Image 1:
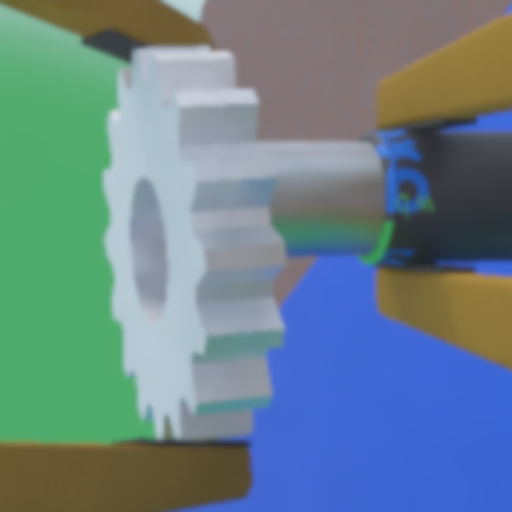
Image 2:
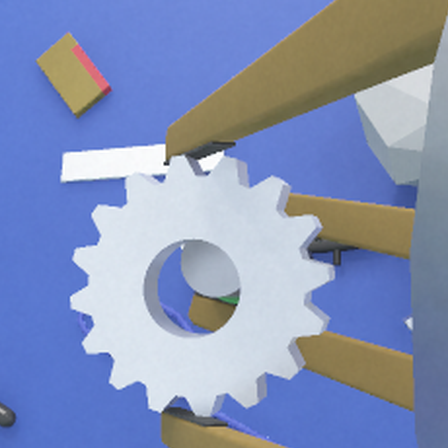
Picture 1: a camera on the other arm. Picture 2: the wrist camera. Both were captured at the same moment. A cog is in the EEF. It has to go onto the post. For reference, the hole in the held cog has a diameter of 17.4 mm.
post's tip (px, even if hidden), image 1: (231, 200)
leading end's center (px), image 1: (217, 246)
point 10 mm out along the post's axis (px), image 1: (148, 201)
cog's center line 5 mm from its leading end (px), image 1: (177, 249)
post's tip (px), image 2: (216, 259)
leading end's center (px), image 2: (202, 287)
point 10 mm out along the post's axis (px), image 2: (201, 257)
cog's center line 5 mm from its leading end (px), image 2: (195, 288)
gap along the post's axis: 1.6 mm
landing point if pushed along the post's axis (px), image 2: (205, 287)
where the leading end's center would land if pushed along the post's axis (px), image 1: (230, 245)
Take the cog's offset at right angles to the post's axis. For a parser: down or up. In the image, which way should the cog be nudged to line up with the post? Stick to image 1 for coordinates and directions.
up
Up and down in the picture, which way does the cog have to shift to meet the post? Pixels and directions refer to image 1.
Up
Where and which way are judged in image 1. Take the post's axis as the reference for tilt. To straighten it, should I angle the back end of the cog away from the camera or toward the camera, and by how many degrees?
Away from the camera, 3 degrees
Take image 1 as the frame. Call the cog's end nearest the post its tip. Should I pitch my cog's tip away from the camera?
No.
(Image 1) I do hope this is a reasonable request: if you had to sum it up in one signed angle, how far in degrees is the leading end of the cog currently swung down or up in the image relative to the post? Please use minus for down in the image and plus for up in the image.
+3°
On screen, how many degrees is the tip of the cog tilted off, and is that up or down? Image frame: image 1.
3°, up
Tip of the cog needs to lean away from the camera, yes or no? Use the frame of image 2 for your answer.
No
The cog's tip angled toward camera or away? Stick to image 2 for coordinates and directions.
away
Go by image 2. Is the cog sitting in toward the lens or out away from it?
out
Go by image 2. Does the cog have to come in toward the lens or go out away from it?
in
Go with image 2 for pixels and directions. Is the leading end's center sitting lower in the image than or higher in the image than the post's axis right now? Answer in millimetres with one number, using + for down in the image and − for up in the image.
5.2
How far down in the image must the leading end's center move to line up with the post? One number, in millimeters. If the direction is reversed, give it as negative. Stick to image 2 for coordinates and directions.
-5.2
